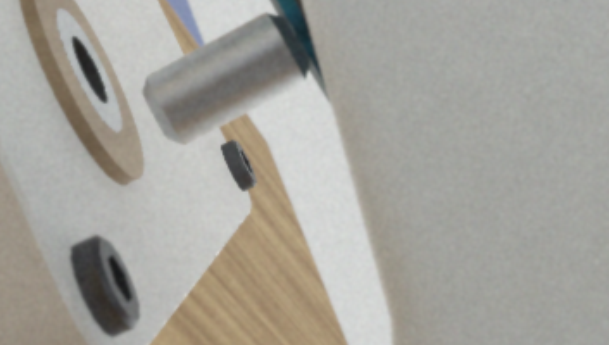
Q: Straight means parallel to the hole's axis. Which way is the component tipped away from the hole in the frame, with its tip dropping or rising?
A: dropping

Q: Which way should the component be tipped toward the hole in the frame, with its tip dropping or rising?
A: rising

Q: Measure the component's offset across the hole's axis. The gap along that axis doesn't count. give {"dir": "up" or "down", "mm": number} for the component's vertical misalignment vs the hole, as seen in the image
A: {"dir": "down", "mm": 5.2}

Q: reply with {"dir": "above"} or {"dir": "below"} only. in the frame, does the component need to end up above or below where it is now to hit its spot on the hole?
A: {"dir": "above"}

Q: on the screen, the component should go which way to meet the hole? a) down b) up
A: b

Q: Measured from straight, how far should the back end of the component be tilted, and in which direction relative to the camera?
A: 6°, toward the camera

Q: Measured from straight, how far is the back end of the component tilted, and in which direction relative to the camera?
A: 6°, away from the camera

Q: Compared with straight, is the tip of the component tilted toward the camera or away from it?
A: The tip is tilted 6° toward the camera.

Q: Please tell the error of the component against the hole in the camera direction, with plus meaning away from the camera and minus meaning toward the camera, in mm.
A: -11.0 mm

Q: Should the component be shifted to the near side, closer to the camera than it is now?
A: No
